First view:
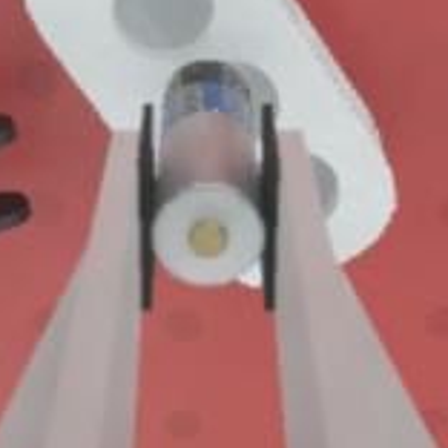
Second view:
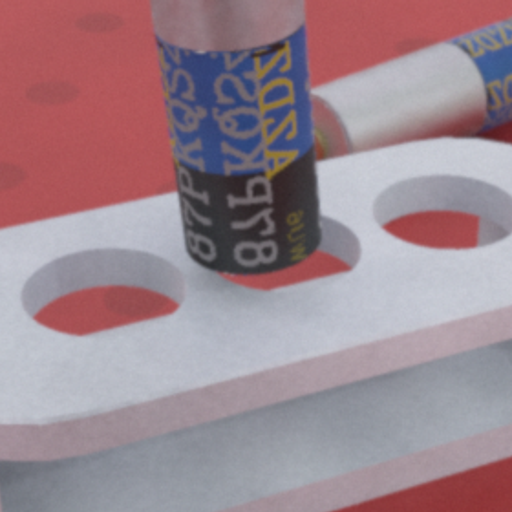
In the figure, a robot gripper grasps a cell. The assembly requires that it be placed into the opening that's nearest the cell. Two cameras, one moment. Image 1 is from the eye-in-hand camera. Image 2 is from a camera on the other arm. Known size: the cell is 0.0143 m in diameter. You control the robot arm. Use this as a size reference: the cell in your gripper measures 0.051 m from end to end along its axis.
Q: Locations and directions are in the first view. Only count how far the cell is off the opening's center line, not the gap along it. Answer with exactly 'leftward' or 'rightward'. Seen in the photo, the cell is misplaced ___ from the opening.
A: leftward
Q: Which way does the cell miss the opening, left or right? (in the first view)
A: left
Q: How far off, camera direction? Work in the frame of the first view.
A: 2.6 mm too close to the camera.
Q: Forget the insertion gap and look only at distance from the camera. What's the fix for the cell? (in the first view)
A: Move it away from the camera.
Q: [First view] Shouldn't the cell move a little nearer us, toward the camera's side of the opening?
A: No
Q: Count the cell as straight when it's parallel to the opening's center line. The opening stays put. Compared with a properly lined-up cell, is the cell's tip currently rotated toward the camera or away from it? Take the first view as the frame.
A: The tip is rotated 4° away from the camera.
